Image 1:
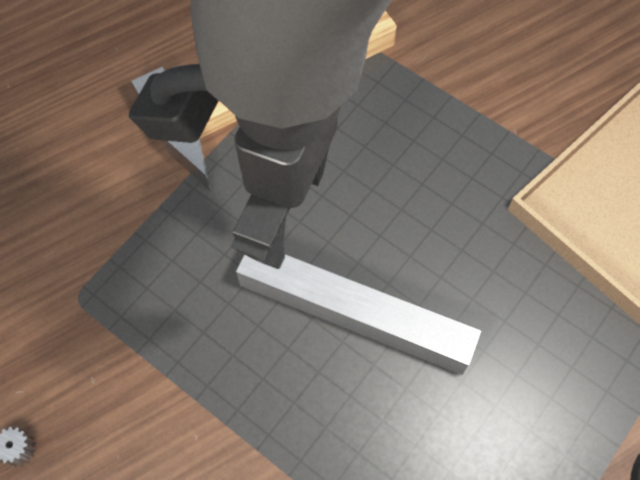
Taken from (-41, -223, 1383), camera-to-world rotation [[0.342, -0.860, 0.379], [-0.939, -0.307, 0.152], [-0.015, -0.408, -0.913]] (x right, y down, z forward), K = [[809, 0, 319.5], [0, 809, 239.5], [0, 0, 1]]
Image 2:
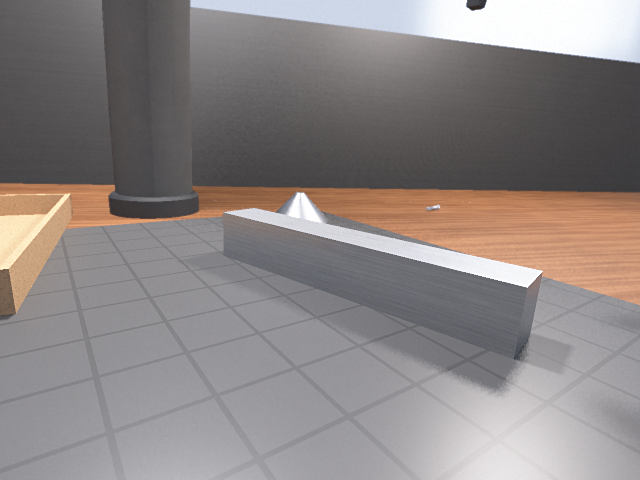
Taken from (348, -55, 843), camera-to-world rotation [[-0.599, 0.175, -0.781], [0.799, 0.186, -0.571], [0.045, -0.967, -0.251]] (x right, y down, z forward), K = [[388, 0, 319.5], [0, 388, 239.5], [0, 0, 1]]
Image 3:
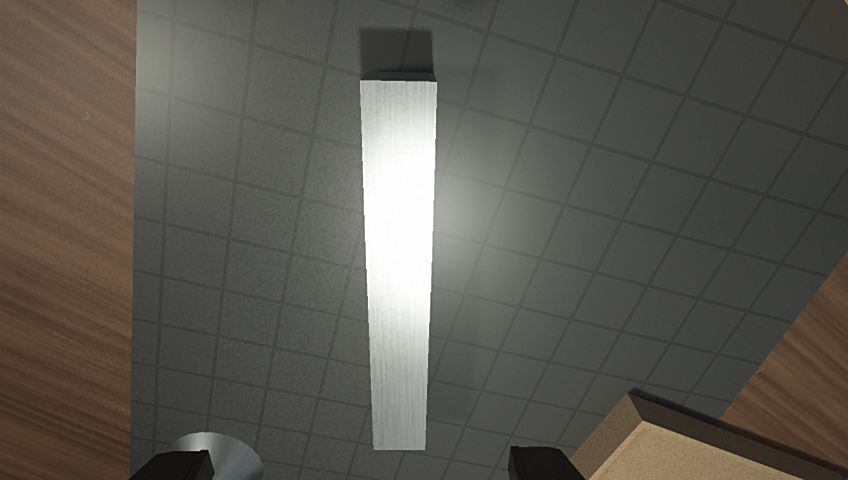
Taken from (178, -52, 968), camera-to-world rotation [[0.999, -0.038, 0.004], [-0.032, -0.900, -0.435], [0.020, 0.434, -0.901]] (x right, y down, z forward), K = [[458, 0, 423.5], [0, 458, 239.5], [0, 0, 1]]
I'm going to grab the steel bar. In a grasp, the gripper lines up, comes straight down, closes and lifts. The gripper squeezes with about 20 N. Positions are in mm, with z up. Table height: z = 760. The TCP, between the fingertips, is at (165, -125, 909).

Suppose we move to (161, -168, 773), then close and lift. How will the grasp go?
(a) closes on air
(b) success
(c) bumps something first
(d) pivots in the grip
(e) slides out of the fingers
b
